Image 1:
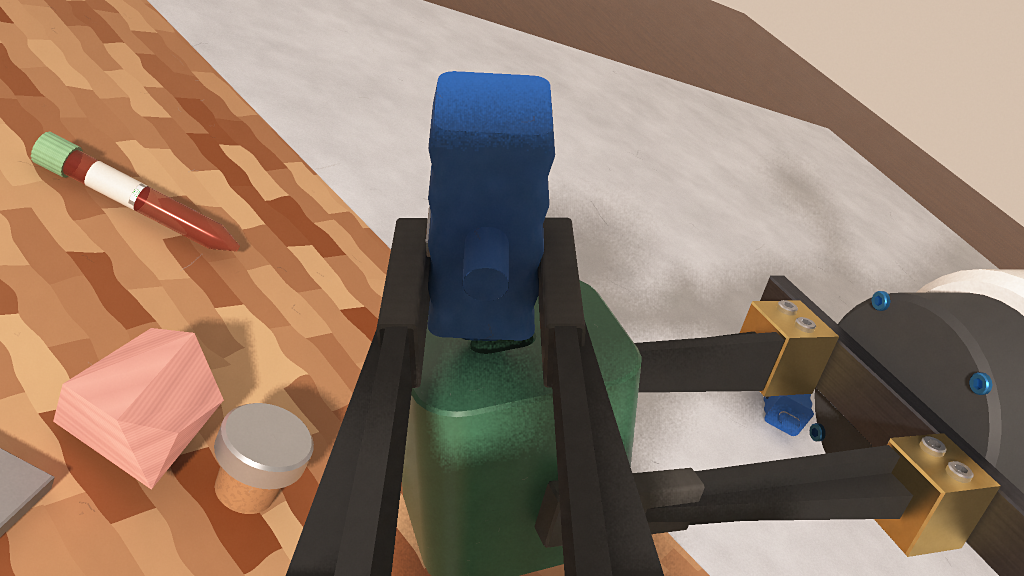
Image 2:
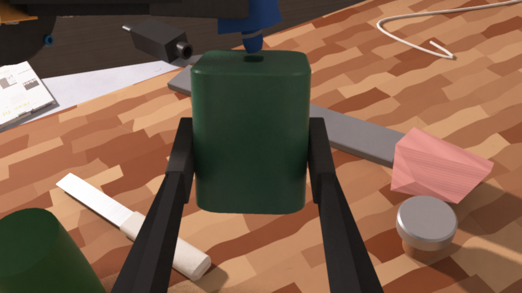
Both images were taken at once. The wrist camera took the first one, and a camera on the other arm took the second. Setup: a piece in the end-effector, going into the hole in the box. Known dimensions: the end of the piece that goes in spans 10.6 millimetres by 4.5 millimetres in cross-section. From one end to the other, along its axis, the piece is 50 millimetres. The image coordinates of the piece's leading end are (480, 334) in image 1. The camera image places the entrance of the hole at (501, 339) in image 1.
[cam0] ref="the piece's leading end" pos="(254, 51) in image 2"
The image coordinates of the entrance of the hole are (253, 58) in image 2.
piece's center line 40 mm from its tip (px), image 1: (490, 155)
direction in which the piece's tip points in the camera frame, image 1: [-0.06, 0.73, 0.68]
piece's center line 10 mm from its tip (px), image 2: (249, 20)
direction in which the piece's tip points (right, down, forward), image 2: [0.16, 0.92, 0.35]
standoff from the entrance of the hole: 1.9 mm
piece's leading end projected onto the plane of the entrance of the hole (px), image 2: (254, 56)
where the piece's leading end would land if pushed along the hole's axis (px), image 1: (480, 342)
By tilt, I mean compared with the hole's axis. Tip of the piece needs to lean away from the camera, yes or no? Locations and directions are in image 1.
No
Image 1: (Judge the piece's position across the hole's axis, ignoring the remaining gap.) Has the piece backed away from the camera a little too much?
No
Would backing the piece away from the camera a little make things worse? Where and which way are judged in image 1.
No
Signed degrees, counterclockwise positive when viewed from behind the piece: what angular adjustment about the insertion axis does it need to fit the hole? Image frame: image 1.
+17.3
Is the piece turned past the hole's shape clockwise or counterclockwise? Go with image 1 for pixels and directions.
clockwise
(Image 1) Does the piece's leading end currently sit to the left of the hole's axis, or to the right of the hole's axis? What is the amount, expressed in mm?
left, 4.0 mm
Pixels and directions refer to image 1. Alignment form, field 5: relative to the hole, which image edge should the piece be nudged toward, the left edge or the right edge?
Right edge
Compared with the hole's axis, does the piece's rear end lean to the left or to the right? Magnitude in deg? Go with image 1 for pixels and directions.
right, 3.3°
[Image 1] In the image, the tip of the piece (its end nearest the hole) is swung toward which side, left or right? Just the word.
left
